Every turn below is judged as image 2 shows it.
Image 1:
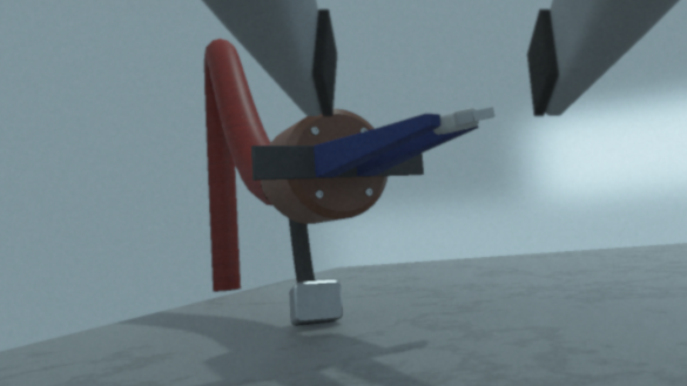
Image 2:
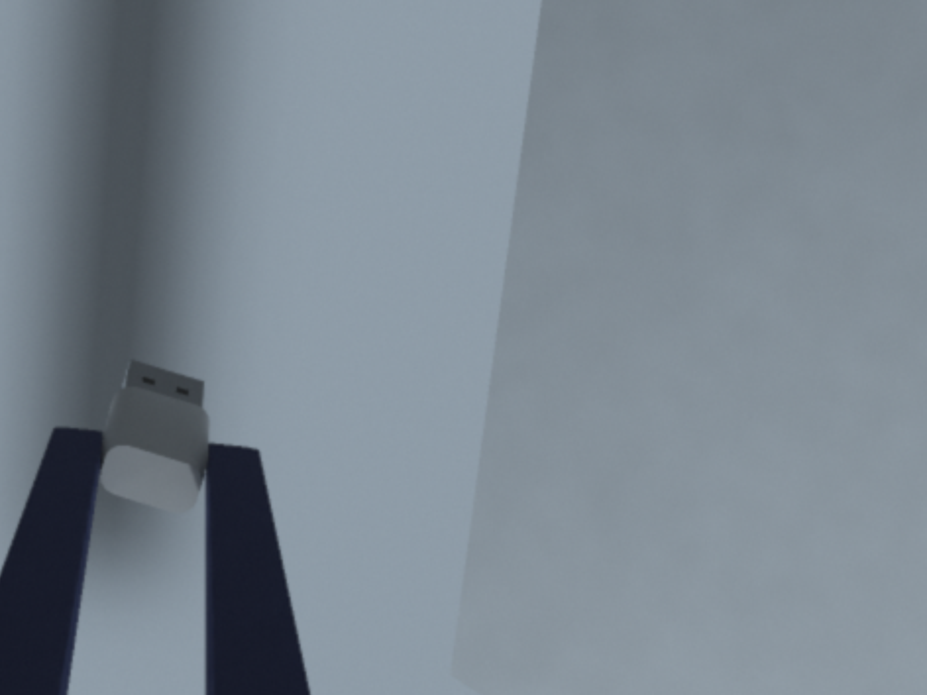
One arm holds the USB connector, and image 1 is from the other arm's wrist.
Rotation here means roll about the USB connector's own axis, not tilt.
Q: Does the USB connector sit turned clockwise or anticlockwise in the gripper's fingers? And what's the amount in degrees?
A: clockwise, 11 deg
